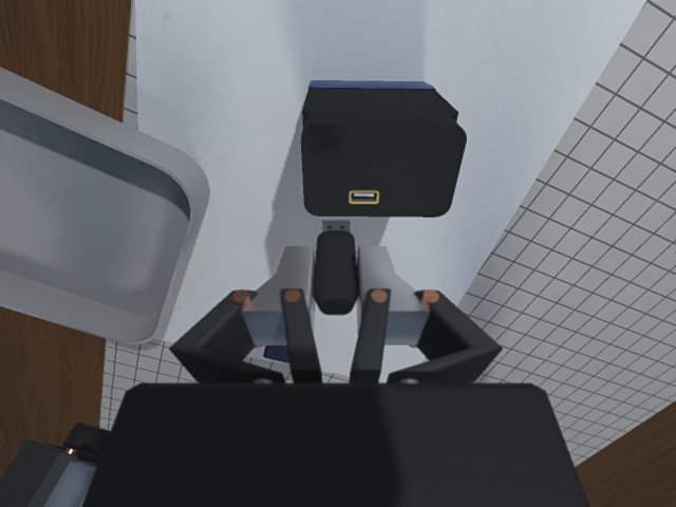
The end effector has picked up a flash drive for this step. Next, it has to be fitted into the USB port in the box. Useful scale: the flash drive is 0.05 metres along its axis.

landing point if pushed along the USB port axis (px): (335, 198)
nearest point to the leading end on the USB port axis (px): (367, 223)
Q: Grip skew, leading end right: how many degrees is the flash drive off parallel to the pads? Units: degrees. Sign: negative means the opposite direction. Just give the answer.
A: 0
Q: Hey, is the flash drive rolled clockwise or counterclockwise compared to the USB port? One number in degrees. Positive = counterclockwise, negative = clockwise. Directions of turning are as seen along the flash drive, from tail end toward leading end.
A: +1
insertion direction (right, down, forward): [0.00, -0.61, 0.79]
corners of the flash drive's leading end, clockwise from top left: (321, 220), (349, 220), (349, 229), (321, 229)
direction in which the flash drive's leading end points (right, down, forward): [0.00, -0.61, 0.79]
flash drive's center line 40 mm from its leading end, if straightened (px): (335, 286)
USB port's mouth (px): (364, 197)
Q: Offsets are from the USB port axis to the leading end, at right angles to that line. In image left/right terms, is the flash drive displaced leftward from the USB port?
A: Yes
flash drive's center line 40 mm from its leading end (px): (335, 286)
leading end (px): (335, 224)
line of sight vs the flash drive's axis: 31°
